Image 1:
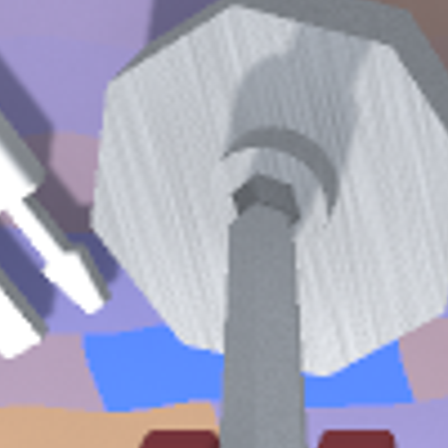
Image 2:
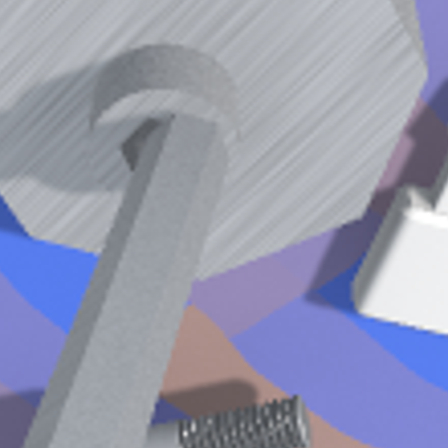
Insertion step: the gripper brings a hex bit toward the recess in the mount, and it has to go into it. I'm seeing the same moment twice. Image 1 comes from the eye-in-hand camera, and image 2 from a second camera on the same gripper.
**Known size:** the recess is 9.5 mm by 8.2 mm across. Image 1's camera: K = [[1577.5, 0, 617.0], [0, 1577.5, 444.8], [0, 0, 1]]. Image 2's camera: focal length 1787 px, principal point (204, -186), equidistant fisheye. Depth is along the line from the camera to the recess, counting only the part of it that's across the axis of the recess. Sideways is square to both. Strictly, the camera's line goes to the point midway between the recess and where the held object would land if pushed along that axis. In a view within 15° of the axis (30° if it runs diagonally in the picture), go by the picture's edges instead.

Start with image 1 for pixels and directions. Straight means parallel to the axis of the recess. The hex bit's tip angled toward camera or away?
away
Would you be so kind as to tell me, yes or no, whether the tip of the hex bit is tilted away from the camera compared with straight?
Yes
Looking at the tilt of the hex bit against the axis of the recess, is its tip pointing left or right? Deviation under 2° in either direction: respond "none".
left
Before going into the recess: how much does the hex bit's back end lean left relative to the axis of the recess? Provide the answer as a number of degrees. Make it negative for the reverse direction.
-9
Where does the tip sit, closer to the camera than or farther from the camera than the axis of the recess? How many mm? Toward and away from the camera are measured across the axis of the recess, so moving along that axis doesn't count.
farther, 3 mm
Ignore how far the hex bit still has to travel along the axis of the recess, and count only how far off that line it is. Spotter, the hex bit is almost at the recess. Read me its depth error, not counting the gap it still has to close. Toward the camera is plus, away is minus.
-3 mm
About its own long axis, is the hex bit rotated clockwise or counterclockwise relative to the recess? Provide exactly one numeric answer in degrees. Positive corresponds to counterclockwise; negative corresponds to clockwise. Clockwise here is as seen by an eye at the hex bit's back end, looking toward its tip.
-3
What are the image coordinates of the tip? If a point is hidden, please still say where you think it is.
(262, 233)
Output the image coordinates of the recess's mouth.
(266, 206)
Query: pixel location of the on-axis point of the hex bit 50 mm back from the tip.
(264, 391)
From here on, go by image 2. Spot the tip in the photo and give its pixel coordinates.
(189, 146)
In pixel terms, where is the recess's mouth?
(163, 152)
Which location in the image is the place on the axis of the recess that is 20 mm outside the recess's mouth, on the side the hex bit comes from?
(159, 272)
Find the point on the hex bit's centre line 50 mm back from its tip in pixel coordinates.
(88, 431)
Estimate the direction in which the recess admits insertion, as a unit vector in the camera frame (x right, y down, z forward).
[0.00, -0.42, 0.91]
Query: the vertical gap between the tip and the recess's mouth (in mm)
1 mm
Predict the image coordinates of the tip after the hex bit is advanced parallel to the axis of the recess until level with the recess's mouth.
(189, 138)
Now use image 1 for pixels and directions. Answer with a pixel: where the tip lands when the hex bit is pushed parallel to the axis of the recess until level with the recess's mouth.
(264, 229)
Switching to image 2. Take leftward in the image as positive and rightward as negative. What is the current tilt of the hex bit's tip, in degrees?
-9°
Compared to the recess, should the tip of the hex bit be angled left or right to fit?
Left.
